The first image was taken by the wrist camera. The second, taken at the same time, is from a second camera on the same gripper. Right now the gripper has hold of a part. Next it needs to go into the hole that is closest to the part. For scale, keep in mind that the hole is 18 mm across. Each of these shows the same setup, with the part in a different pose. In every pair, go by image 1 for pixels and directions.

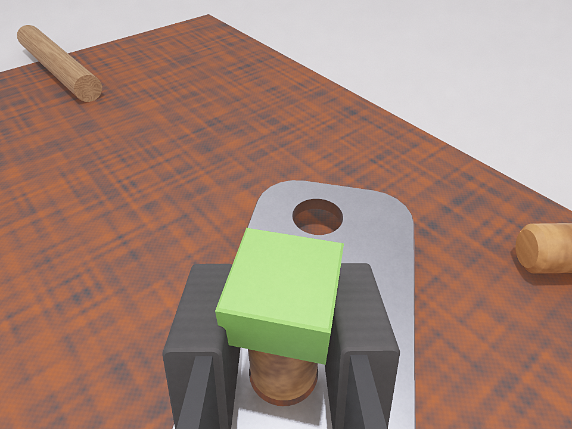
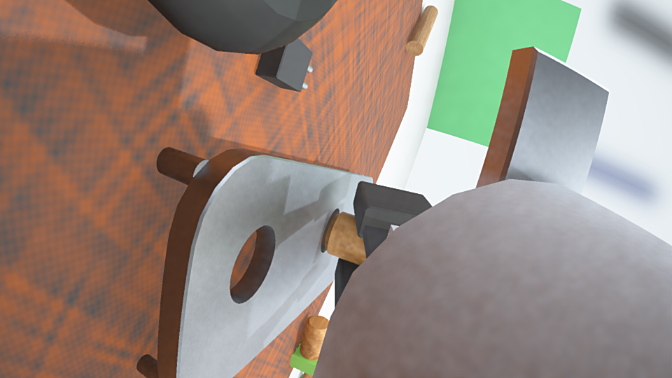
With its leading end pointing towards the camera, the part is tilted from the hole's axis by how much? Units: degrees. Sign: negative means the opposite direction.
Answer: 0
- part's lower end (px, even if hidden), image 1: (283, 369)
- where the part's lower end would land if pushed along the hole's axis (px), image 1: (283, 370)

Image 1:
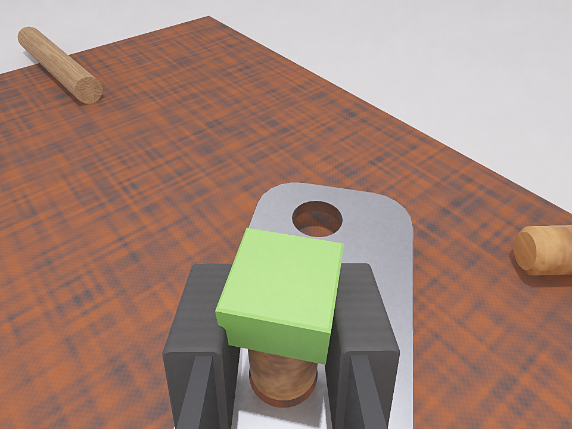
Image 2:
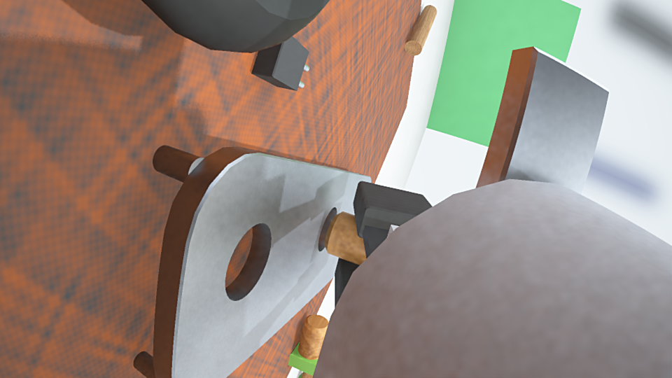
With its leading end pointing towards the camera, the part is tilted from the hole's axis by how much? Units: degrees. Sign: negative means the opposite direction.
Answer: 0
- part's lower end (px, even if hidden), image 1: (283, 369)
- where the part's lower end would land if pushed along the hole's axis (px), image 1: (283, 372)

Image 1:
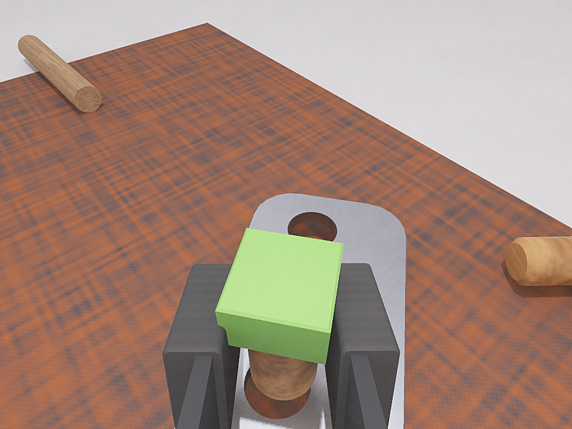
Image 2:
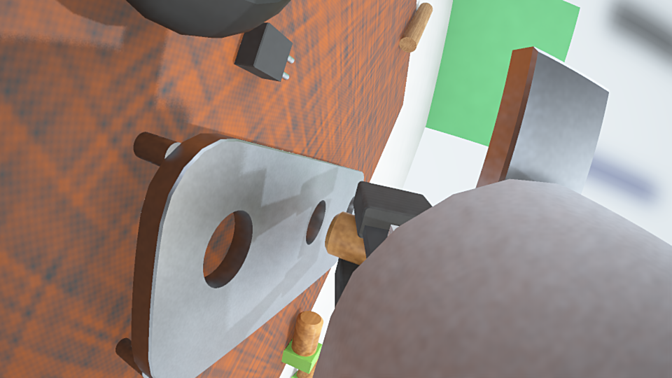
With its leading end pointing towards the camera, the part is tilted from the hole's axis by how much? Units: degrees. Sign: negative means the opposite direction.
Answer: 0
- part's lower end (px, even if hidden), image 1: (283, 369)
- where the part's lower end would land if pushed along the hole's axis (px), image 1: (283, 380)

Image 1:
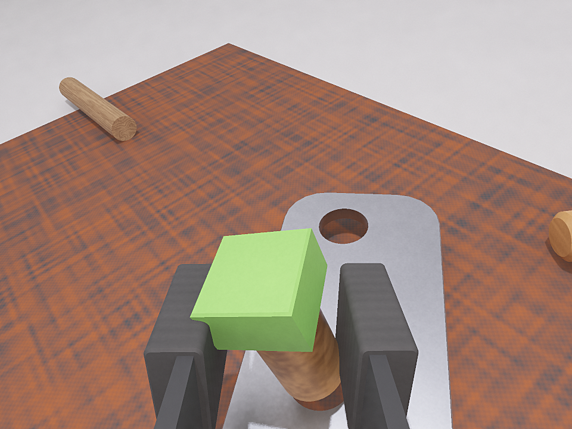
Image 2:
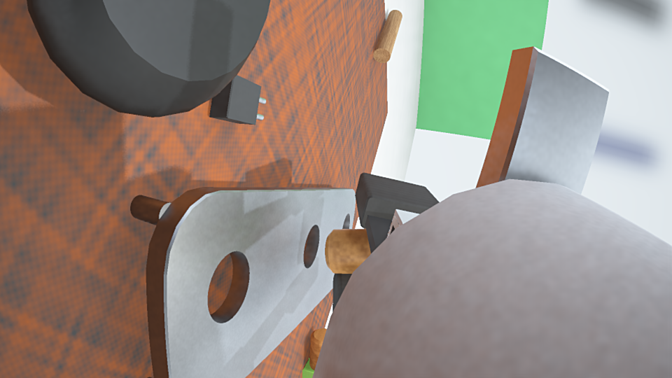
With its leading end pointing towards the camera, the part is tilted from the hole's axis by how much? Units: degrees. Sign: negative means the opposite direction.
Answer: 4
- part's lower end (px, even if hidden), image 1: (314, 371)
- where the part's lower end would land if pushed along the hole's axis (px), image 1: (317, 385)
